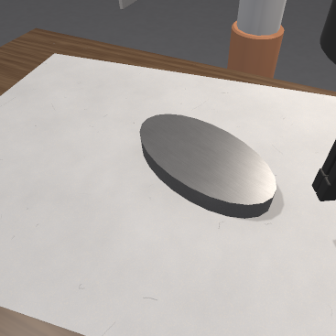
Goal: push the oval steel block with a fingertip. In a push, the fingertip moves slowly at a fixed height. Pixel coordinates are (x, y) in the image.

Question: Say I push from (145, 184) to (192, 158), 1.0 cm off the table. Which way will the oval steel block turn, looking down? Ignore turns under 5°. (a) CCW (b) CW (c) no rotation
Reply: b
